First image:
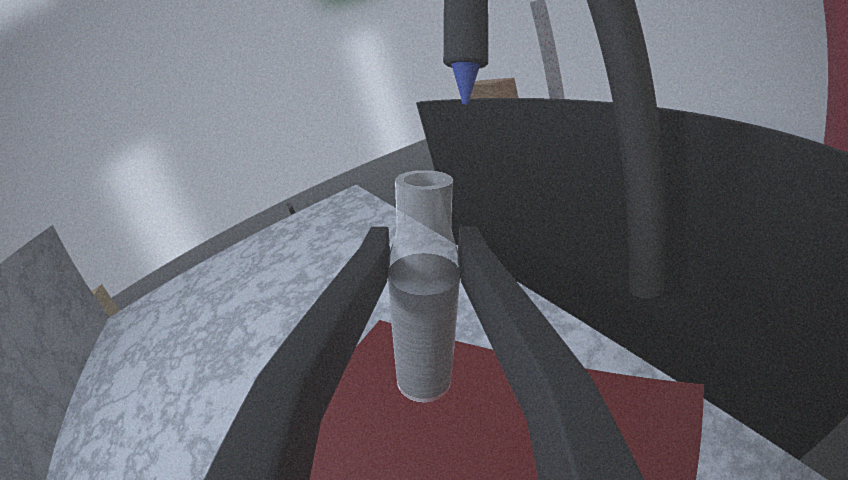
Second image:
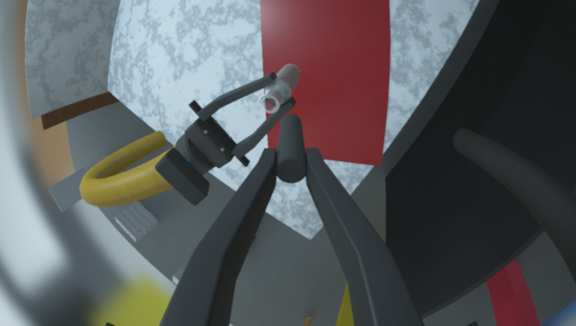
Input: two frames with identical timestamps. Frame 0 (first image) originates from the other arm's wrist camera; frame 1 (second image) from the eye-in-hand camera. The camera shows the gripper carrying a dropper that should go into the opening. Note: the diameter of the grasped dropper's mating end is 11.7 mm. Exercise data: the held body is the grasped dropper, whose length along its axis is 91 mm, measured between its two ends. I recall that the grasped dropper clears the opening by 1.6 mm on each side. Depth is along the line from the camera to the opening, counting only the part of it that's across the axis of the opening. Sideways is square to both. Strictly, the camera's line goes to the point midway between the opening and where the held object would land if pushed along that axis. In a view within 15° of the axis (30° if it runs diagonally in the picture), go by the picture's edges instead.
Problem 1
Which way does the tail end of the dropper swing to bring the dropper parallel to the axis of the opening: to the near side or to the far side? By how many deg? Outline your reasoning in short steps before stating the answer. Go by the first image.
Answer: If it were straight, the dropper would be seen about 84° from end-on
It's seen about 97° from end-on
Its tail end leans 97 - 84 = 13° to the far side, so its tip points to the near side
Final answer: 13° to the near side
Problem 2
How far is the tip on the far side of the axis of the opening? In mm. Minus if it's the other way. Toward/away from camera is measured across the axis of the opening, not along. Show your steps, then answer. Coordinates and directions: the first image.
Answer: The first image: tip at (465, 103), opening at (423, 179)
The second image: tip at (290, 117), opening at (269, 104)
Let g be the gap along the axis, d the offset away from the first image's camera, and s the offset to the right in the first image
s ≈ 15.1 mm
In the first image it looks 31.0 mm out along the axis: 0.94 g + 0.33 d - 0.02 s = 31.0
In the second image it looks -1.4 mm out along the axis: 0.48 g - 0.81 d + 0.34 s = -1.4
Solving: g = 25.2 mm, d = 23.0 mm
Final answer: 23.0
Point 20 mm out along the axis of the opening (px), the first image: (423, 124)
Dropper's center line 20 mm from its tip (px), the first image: (465, 57)
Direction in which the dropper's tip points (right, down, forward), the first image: [-0.02, 0.96, 0.29]
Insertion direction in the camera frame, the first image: [0.00, 0.87, 0.50]
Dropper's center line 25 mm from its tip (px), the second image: (290, 127)
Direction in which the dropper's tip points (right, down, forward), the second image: [0.01, -0.52, 0.85]
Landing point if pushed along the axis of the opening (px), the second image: (295, 106)
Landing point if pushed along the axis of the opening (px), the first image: (463, 162)
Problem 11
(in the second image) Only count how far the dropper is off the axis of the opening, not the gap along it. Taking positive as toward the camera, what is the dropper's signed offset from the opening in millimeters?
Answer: +12.7 mm
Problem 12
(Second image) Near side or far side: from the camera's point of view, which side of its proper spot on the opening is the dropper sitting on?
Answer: Near side
